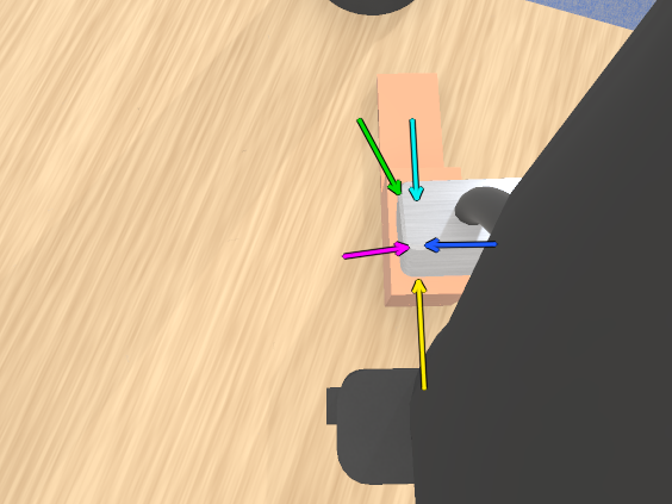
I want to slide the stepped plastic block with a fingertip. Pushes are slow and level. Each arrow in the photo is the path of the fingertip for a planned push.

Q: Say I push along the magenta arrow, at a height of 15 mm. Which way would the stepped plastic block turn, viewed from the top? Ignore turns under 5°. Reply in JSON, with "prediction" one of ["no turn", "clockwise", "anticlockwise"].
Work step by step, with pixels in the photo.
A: The push goes from [344, 256] to [406, 247].
In the photo, it goes mostly right.
The center of mass is at [418, 219]. Projected to the push's height, it's at [416, 223].
The push's line passes below the center of mass.
Pushing right, below the center of mass, turns it counterclockwise.
Answer: {"prediction": "anticlockwise"}
